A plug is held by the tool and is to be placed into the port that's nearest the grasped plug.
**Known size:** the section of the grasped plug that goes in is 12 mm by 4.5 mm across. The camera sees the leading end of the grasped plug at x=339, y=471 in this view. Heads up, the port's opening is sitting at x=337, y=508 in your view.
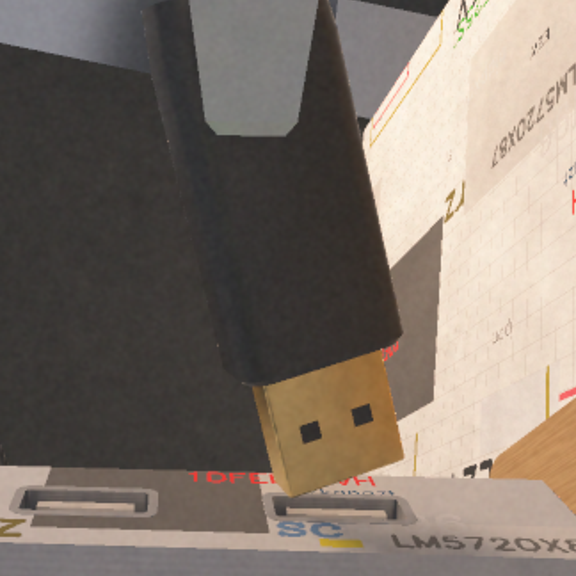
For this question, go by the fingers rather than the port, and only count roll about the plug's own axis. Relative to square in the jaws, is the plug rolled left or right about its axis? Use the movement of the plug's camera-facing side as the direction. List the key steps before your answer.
Across its leading end, its midline runs from x=282, y=491 to x=395, y=452
Square in the fingers, that would run from x=278, y=482 to x=402, y=460
So it's rolled about 20° right
Answer: right
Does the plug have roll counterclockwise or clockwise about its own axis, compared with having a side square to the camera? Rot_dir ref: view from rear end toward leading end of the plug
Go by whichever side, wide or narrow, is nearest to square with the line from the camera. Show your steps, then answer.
Across its leading end, its midline runs from x=282, y=491 to x=395, y=452
Square to the camera, that would run from x=278, y=483 to x=402, y=459
So it's rolled about 18° counterclockwise
Answer: counterclockwise
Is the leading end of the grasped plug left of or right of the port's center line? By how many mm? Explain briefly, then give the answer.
Leading end at x=339, y=471, port at x=337, y=508
Gap along the axis ≈ 3.7 mm
Pushed straight in, it lands at x=338, y=508
Its miss has a component of 0.7 px right
Scale that way ≈ 10.57 px/mm
Offset = 0.7 / 10.57 = 0.1 mm
Answer: right, 0.1 mm
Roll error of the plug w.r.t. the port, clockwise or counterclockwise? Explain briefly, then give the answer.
Across its leading end, its midline runs from x=282, y=491 to x=395, y=452
Matched to the port, that would run from x=278, y=484 to x=401, y=458
So it's rolled about 15° counterclockwise
Answer: counterclockwise
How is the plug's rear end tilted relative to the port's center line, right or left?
left
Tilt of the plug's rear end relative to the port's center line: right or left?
left
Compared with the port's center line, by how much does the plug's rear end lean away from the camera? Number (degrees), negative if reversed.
-5
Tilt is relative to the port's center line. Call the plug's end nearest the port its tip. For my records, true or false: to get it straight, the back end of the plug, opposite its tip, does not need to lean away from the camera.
False
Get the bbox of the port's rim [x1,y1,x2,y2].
[271, 496, 408, 520]
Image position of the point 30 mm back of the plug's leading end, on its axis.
x=270, y=171
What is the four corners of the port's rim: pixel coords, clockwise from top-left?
x=271, y=496, x=396, y=499, x=408, y=520, x=276, y=517
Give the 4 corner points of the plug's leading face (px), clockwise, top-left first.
x=274, y=482, x=385, y=445, x=406, y=460, x=290, y=500
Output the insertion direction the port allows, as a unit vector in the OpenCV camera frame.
[-0.01, 0.99, 0.11]
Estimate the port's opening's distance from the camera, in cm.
10.0 cm
